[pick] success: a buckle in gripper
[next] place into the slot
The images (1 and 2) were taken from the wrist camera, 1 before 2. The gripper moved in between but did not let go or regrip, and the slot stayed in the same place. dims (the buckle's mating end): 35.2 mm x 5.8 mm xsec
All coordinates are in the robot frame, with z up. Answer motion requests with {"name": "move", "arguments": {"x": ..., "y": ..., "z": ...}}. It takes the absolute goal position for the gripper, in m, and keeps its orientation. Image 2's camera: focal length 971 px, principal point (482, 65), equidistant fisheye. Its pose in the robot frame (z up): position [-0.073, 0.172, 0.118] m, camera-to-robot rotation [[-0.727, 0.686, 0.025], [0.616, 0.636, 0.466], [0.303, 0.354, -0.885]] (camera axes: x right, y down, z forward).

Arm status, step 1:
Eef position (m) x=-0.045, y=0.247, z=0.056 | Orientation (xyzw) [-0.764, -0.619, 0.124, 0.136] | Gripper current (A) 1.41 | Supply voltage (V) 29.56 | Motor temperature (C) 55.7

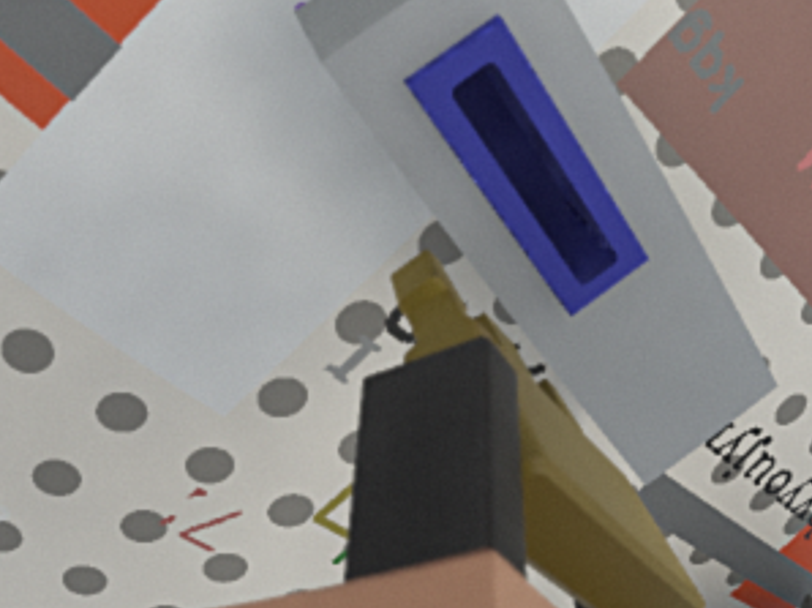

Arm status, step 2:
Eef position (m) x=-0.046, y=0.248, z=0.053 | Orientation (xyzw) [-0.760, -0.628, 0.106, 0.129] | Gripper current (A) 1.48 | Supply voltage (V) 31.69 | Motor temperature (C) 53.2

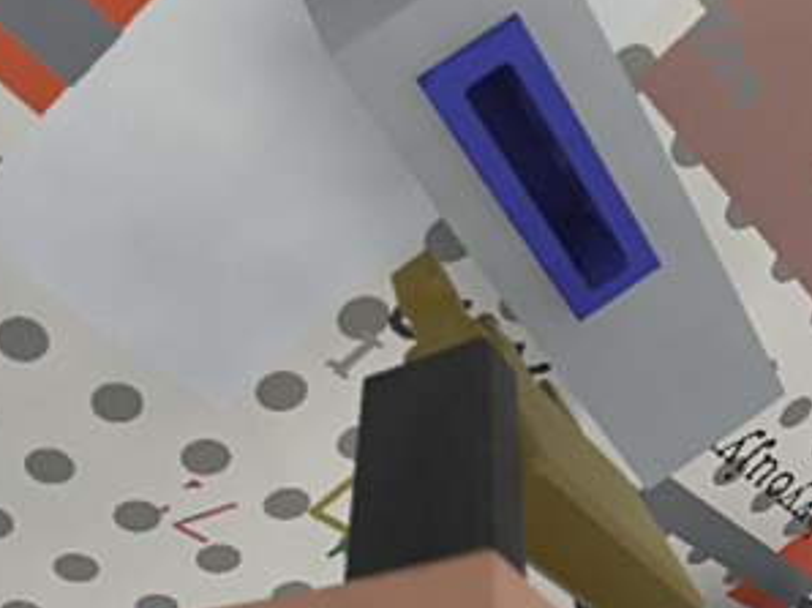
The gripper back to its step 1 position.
{"name": "move", "arguments": {"x": -0.045, "y": 0.247, "z": 0.056}}
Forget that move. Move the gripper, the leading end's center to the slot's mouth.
{"name": "move", "arguments": {"x": -0.066, "y": 0.241, "z": 0.050}}
